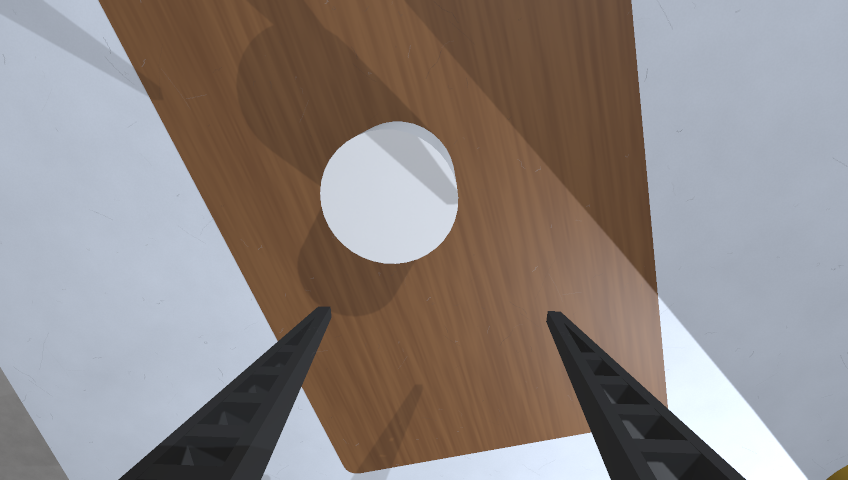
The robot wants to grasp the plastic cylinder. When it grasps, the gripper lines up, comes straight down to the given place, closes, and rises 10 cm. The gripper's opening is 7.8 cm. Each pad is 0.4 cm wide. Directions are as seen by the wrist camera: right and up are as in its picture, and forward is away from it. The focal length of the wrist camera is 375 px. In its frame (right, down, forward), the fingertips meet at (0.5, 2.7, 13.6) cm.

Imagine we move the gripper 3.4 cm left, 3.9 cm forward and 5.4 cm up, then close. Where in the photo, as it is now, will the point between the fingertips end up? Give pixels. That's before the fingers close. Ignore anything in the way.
(361, 180)

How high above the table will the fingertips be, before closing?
2.0 cm

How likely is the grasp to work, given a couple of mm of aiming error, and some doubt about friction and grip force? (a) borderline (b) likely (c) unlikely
c

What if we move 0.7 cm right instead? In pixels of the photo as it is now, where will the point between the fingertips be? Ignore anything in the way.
(457, 315)

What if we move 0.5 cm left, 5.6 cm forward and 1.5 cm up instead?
(423, 262)

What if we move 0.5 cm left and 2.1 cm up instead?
(424, 257)

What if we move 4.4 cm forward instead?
(434, 295)

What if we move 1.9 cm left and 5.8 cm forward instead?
(397, 291)

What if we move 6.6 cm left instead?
(255, 314)

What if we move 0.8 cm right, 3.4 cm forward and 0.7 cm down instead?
(452, 313)
